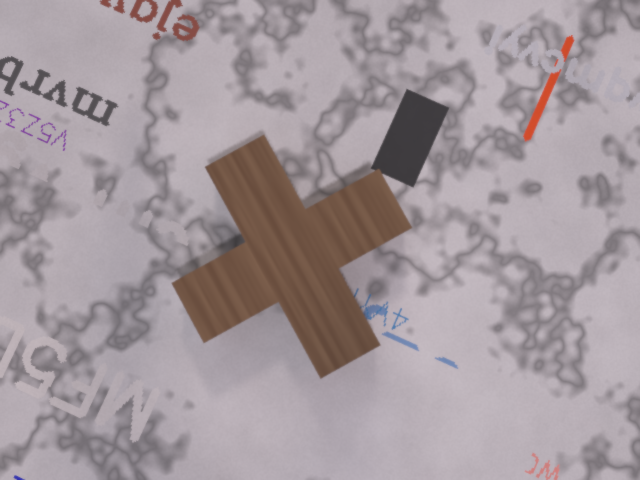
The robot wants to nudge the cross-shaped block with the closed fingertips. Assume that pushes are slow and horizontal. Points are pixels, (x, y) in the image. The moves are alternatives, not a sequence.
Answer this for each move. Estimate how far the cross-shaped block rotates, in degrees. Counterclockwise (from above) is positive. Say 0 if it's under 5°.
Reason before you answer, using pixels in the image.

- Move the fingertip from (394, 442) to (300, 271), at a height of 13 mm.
Center of mass: (293, 256)
The line of the push goes through the center of mass.
That leaves almost no lever to turn it.
Answer: 0

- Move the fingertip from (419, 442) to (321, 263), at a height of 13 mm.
Center of mass: (293, 256)
Looking along the push, its line passes 8 mm right of the center of mass.
Pushing on the right turns it counterclockwise.
Answer: 17

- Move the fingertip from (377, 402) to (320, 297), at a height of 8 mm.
Center of mass: (293, 256)
Looking along the push, its line passes 1 mm right of the center of mass.
That leaves almost no lever to turn it.
Answer: 0

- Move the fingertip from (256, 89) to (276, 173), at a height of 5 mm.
Center of mass: (293, 256)
Looking along the push, its line passes 1 mm left of the center of mass.
That leaves almost no lever to turn it.
Answer: 0

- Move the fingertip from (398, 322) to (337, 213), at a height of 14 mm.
Center of mass: (293, 256)
Looking along the push, its line passes 22 mm right of the center of mass.
Pushing on the right turns it counterclockwise.
Answer: 25

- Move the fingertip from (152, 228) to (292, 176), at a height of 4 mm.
Center of mass: (293, 256)
Looking along the push, its line passes 29 mm left of the center of mass.
Pushing on the left turns it clockwise.
Answer: -34

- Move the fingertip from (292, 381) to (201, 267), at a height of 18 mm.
Center of mass: (293, 256)
Looking along the push, its line passes 28 mm left of the center of mass.
Pushing on the left turns it clockwise.
Answer: -35

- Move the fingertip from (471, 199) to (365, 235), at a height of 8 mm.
Center of mass: (293, 256)
Looking along the push, its line passes 1 mm left of the center of mass.
That leaves almost no lever to turn it.
Answer: 0
